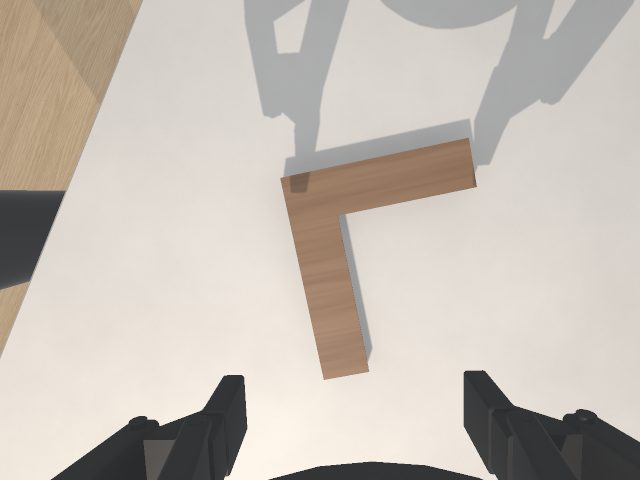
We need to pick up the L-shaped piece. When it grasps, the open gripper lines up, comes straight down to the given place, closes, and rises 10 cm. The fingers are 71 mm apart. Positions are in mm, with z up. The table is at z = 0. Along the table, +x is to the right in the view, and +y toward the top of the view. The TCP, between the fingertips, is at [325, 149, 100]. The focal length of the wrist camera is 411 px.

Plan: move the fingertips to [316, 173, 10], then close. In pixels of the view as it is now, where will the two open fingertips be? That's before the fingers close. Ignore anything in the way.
[265, 274] and [396, 270]

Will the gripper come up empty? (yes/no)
no

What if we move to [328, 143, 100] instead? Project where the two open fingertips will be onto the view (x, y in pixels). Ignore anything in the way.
[255, 418] and [471, 415]

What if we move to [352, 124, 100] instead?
[326, 472] and [541, 470]

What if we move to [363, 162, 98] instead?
[362, 361] and [583, 357]
